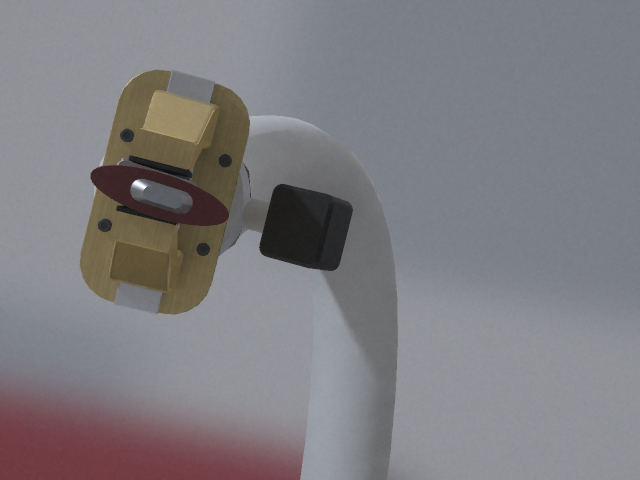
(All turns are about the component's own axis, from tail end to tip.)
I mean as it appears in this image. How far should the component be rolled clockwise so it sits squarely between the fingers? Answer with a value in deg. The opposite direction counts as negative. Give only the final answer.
-3

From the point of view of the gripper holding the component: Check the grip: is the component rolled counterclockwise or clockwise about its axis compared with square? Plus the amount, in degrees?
Counterclockwise, 3 degrees

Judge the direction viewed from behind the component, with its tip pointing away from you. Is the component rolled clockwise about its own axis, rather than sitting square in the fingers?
No
